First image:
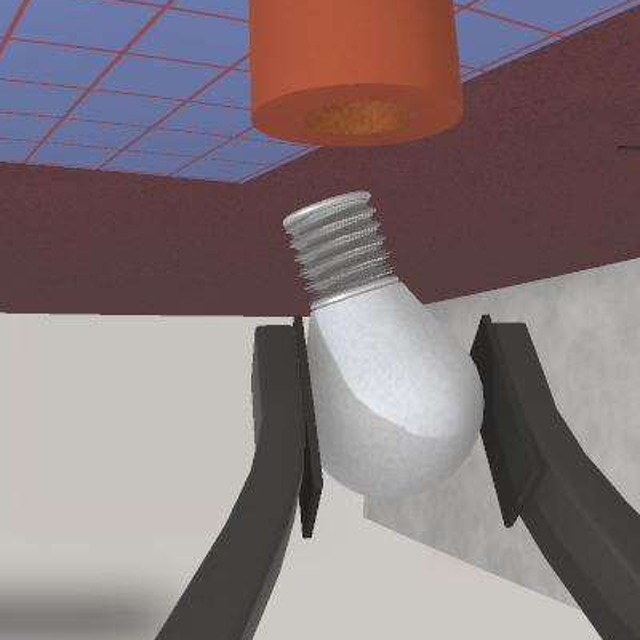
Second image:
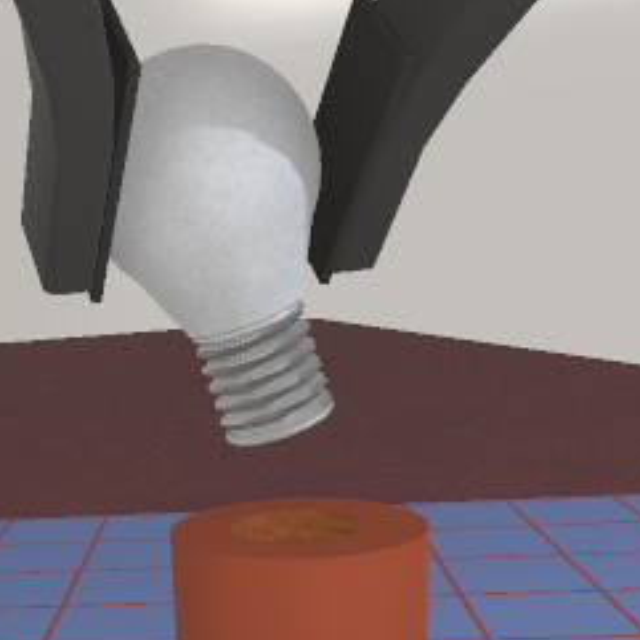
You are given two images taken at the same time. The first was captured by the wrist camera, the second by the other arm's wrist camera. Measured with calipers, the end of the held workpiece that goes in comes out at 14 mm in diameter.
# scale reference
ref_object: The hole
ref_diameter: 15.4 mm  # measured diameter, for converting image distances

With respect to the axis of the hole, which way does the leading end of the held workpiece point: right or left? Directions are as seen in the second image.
right
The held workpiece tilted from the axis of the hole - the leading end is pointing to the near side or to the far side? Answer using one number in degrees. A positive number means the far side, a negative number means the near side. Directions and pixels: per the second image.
7
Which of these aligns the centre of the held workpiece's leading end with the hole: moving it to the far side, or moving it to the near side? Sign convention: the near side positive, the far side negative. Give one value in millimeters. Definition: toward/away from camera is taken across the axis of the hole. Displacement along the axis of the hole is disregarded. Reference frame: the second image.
11.0
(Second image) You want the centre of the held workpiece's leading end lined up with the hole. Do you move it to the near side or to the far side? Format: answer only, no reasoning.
near side
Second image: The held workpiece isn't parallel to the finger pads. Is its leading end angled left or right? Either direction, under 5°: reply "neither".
right
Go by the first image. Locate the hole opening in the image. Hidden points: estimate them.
(357, 118)
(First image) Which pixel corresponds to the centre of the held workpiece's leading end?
(325, 206)
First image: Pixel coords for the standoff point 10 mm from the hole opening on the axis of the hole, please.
(360, 190)
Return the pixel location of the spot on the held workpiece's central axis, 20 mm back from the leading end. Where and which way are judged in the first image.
(368, 336)
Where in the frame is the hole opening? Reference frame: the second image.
(297, 525)
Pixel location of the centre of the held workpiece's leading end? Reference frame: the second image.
(280, 423)
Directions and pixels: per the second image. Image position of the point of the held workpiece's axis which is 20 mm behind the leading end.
(228, 265)
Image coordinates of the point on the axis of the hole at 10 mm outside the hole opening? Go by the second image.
(295, 439)
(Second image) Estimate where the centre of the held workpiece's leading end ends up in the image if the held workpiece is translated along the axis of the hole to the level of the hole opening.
(282, 504)
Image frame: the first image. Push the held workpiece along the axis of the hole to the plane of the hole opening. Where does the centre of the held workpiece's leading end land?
(323, 139)
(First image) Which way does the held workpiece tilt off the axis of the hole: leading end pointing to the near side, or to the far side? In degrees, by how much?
3° to the near side
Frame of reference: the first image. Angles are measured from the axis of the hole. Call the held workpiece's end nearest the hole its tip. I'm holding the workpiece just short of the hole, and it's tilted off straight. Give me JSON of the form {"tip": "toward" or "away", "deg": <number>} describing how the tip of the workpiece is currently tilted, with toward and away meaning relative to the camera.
{"tip": "toward", "deg": 3}
